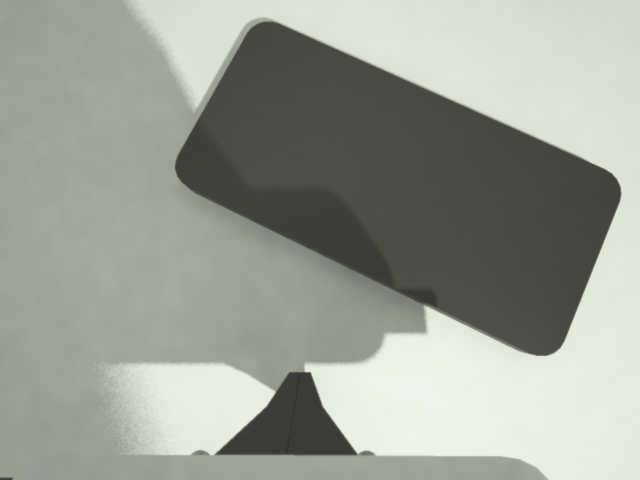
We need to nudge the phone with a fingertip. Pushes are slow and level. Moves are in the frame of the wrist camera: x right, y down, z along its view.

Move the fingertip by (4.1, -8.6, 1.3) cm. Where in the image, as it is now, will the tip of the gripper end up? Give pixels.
(408, 153)

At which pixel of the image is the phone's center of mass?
(394, 181)

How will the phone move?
It slides along with almost no turn.

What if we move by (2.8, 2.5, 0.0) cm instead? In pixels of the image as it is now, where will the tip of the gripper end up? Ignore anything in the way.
(379, 460)

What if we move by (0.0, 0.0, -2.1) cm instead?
(297, 413)

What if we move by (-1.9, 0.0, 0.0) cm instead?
(246, 389)

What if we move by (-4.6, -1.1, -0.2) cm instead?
(168, 360)

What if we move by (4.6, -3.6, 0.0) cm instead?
(429, 287)

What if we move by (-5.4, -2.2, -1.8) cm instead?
(125, 340)
